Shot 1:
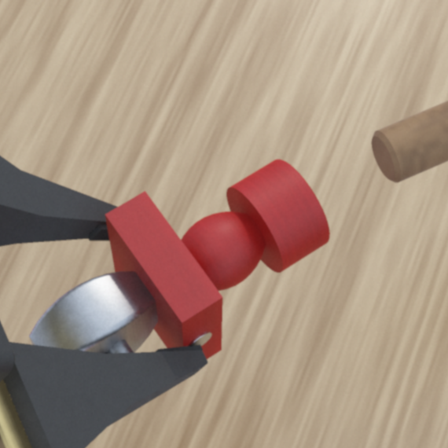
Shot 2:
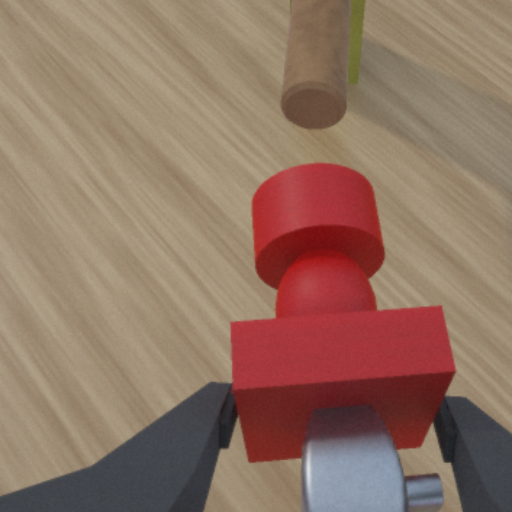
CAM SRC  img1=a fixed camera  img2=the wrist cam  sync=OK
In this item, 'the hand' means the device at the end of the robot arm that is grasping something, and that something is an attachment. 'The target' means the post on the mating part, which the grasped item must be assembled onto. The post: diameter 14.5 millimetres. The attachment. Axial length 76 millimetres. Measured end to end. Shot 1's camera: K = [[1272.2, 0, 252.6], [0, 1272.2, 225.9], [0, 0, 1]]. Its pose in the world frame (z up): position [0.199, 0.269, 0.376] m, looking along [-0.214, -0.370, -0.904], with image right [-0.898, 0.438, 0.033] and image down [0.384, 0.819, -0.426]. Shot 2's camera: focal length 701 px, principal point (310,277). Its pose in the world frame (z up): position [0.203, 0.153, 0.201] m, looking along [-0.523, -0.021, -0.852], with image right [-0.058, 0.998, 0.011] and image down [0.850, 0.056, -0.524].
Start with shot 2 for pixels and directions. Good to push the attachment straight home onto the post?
No. Tilt the attachment's tail end 9 degrees left, pivoting on its leading end. Move the attachment 1.4 mm left and 1.7 mm to the near side. Then slide it straight on.
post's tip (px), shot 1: (383,158)
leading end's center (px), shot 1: (301,201)
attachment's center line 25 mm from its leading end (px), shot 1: (219,251)
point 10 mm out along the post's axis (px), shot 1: (348,172)
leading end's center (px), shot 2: (313,202)
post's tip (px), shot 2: (313,109)
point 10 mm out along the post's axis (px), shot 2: (310,144)
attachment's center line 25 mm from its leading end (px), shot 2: (326,310)
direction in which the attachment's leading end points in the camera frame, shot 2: [-0.09, -0.85, 0.52]
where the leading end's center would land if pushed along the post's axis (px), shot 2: (319,115)
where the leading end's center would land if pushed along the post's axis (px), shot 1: (384,165)
